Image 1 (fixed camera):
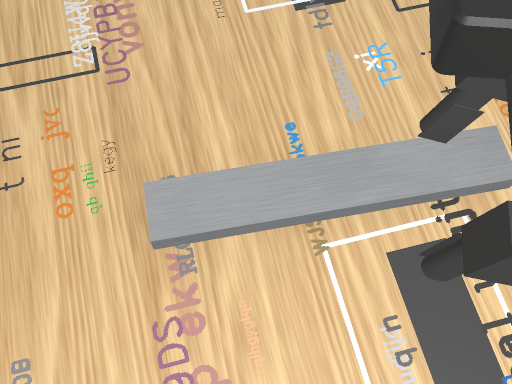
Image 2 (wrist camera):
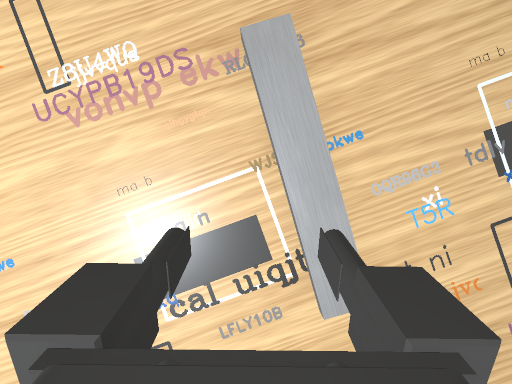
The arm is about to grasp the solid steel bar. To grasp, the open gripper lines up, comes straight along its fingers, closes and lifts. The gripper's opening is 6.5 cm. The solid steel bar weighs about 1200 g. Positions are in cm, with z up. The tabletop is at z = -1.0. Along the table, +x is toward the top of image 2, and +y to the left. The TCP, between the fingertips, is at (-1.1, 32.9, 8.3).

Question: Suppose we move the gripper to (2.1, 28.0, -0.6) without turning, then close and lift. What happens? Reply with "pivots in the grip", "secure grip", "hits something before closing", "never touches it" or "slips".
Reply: pivots in the grip

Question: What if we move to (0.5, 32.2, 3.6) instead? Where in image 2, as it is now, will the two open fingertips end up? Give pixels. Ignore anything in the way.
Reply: (216, 203) and (310, 204)

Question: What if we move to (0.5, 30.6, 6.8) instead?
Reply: (236, 206) and (352, 207)

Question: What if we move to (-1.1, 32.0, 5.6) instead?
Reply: (216, 231) and (322, 232)

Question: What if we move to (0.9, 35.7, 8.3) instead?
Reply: (134, 201) and (263, 202)

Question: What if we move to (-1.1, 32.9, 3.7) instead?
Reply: (207, 226) and (302, 227)

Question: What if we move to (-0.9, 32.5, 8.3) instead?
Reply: (198, 236) and (326, 237)

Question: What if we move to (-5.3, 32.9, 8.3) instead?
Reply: (191, 321) and (318, 323)
